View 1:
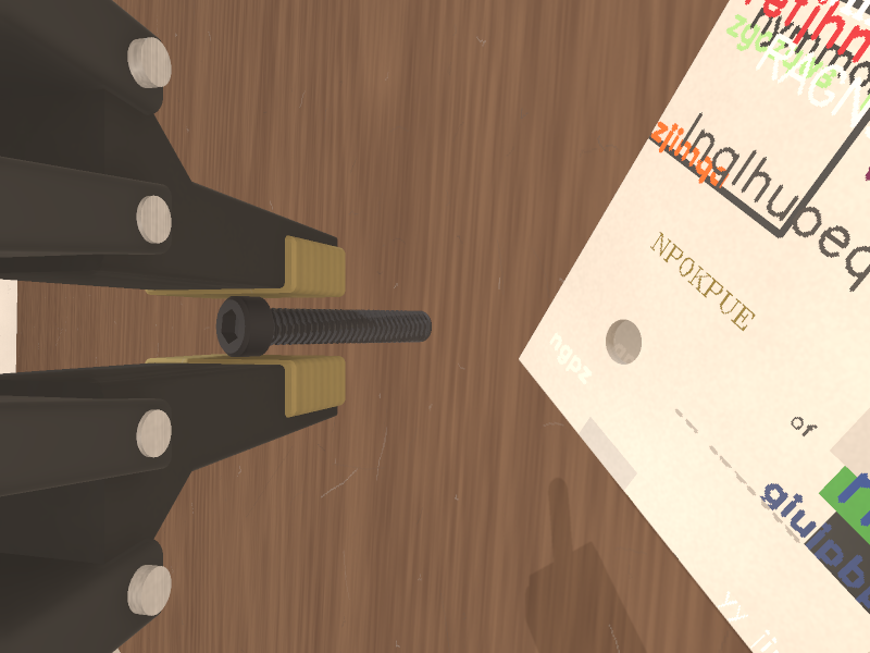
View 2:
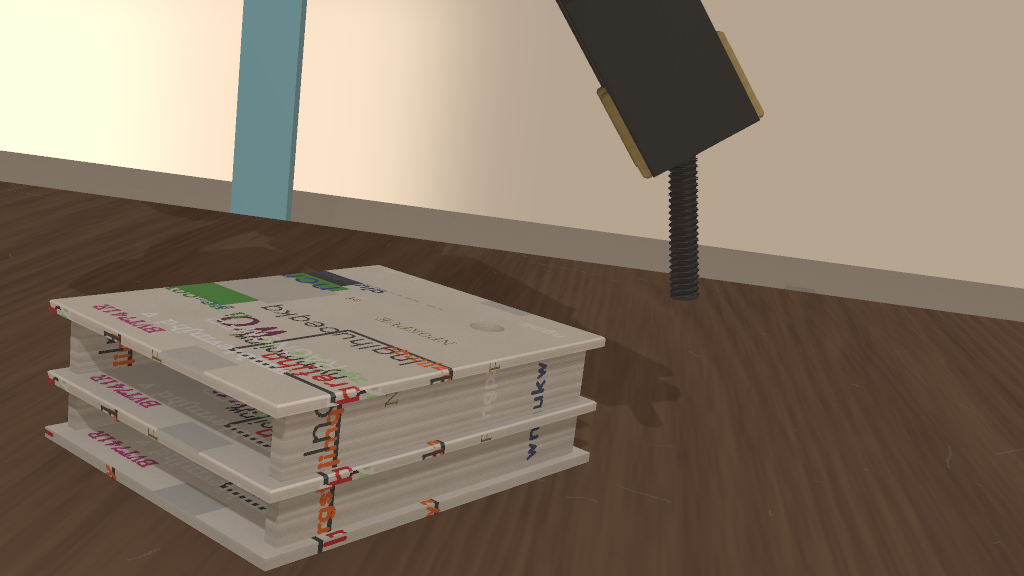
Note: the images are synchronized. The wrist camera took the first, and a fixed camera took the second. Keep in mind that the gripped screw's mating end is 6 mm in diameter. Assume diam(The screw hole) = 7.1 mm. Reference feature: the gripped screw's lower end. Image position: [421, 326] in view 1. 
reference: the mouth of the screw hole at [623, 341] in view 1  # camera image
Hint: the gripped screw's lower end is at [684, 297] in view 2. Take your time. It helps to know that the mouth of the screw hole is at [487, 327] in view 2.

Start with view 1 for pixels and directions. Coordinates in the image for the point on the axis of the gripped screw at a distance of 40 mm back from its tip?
[234, 326]

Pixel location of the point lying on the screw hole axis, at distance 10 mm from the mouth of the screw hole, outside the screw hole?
[579, 342]

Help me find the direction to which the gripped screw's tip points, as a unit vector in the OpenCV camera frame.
[0.69, 0.00, 0.72]

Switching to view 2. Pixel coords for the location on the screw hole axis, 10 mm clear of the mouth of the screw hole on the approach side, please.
[492, 279]

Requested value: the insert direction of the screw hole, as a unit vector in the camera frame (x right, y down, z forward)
[-0.12, 0.97, 0.22]

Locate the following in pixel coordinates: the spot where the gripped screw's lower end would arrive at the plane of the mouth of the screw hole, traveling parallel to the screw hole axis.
[675, 352]

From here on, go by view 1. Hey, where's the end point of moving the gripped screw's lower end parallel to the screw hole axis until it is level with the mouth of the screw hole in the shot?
[468, 326]

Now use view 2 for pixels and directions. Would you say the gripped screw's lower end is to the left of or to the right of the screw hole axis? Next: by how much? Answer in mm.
right, 38 mm

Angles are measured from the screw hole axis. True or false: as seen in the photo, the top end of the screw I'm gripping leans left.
True

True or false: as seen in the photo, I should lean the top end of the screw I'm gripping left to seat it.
False
